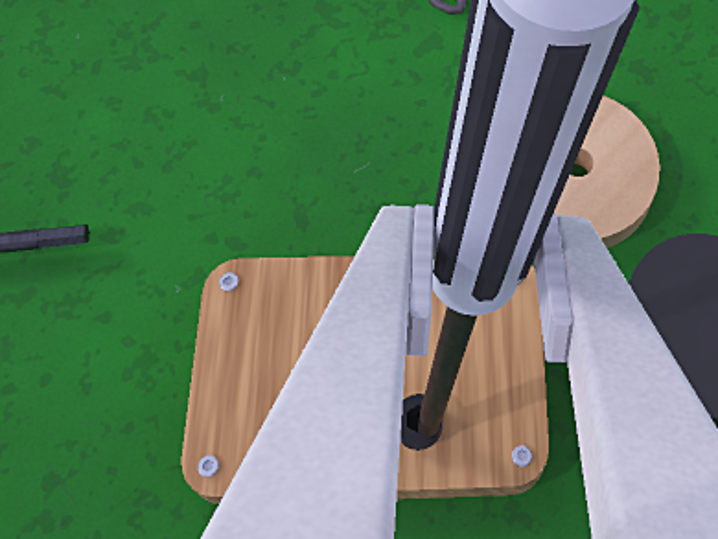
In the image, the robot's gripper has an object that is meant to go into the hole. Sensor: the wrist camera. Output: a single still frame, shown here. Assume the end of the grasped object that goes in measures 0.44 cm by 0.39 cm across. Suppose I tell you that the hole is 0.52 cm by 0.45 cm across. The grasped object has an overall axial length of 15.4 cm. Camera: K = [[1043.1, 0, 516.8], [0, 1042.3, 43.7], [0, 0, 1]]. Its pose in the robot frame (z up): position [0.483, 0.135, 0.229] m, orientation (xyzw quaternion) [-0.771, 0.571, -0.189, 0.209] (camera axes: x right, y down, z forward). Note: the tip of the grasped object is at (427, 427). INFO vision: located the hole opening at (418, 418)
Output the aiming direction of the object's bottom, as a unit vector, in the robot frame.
[-0.03, 0.08, -1.00]
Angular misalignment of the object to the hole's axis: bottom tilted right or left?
left
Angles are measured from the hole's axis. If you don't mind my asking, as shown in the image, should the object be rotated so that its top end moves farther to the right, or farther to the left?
Its top end should move 5° farther to the left.
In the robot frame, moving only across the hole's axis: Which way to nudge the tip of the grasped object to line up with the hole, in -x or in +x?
+x
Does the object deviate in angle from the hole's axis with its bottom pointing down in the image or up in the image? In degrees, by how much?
0 degrees
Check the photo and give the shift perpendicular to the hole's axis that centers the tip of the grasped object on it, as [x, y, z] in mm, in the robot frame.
[1.0, 2.3, 0.0]
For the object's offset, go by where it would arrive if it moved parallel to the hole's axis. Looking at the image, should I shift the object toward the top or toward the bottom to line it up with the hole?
Shift it toward the top of the image.
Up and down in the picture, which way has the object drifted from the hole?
Down
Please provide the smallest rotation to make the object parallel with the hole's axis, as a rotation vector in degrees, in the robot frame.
[-5, -1, 0]
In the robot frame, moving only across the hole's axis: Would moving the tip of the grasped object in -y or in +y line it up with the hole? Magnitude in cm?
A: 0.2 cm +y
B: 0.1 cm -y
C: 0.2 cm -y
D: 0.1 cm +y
A
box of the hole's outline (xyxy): [406, 405, 429, 431]
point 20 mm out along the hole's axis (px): (415, 392)
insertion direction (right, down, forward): [-0.05, 0.54, 0.84]
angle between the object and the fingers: 56 degrees
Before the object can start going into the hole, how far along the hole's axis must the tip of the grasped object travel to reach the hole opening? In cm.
Can't tell exactly when looking along the axis: probably 0 to 1 cm. A look from the side would settle it.
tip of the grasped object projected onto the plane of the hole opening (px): (427, 427)
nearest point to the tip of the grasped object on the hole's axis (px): (418, 418)
